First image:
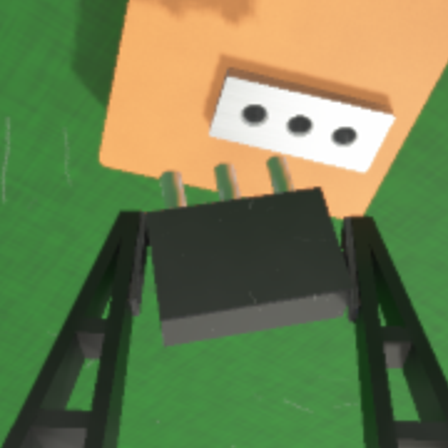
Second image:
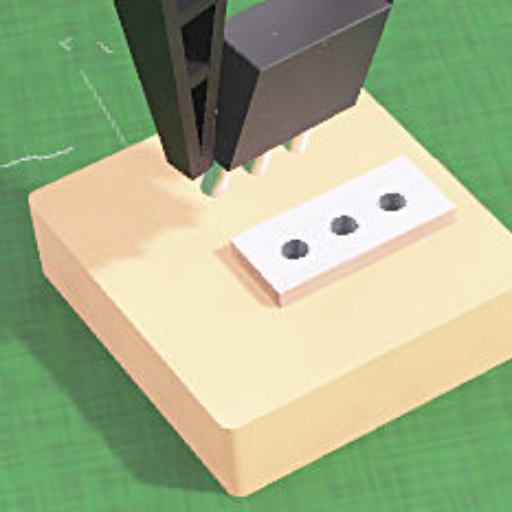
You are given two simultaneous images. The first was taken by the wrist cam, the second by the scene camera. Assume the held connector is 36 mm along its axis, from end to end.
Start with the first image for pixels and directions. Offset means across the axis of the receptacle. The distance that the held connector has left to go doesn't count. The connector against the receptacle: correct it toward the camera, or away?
away
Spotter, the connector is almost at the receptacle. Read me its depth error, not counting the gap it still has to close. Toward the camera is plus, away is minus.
+6 mm
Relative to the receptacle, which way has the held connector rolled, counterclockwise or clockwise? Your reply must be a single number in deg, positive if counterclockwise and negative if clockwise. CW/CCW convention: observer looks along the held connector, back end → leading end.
15
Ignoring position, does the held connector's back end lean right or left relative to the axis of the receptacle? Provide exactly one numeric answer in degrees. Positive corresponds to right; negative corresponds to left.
12
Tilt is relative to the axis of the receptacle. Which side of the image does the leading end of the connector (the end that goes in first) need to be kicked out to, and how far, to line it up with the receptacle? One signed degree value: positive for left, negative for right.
-12°
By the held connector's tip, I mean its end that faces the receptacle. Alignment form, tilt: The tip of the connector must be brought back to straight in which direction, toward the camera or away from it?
The tip must be brought back 14° away from the camera.
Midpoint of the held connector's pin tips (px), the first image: (223, 168)
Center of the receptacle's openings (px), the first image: (299, 126)
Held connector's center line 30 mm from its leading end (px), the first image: (250, 290)
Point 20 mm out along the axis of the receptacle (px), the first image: (302, 179)
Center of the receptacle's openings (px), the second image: (343, 222)
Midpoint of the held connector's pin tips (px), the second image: (253, 166)
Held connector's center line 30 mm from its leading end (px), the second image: (293, 42)
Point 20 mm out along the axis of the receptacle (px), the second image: (338, 145)
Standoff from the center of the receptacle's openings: 24 mm
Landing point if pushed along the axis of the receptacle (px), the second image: (261, 258)
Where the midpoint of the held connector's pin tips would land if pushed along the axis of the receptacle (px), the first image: (228, 106)
